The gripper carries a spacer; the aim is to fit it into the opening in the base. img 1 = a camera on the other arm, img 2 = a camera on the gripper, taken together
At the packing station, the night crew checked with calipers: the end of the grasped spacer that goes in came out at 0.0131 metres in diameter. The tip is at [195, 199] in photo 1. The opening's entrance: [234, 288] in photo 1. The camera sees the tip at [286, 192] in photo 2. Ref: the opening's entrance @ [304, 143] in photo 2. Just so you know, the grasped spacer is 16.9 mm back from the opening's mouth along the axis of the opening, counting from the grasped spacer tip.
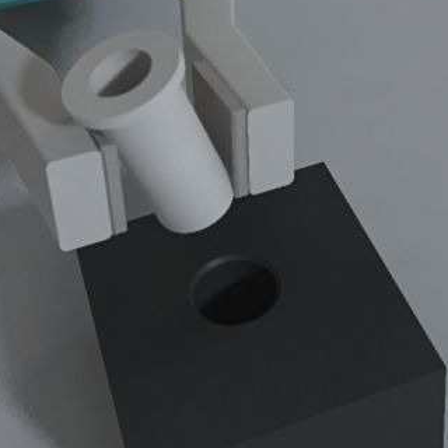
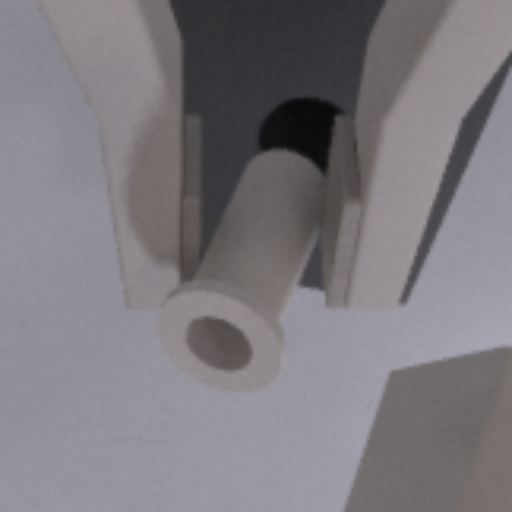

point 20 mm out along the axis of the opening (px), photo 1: [218, 203]
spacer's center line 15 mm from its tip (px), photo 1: [158, 137]
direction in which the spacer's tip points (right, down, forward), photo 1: [0.28, 0.67, 0.69]
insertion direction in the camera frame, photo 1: [0.07, 0.77, 0.64]
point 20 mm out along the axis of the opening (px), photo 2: [294, 243]
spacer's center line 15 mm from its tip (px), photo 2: [251, 269]
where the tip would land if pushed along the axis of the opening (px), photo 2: [295, 107]
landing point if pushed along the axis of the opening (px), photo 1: [210, 270]

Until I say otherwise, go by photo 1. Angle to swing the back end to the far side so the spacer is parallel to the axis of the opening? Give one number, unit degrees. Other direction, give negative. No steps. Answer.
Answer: 3

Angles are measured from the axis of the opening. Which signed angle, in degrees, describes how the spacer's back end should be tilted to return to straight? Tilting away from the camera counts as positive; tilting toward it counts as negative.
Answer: +3°

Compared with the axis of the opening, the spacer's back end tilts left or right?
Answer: left

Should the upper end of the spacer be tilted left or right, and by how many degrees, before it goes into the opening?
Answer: Right, 13 degrees

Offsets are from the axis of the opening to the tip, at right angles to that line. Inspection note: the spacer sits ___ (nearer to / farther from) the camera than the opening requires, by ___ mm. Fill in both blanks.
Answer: Farther from, 5 mm

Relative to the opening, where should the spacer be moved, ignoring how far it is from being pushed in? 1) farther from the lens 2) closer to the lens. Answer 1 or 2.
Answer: 2

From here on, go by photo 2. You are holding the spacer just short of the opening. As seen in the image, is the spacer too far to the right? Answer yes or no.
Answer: No
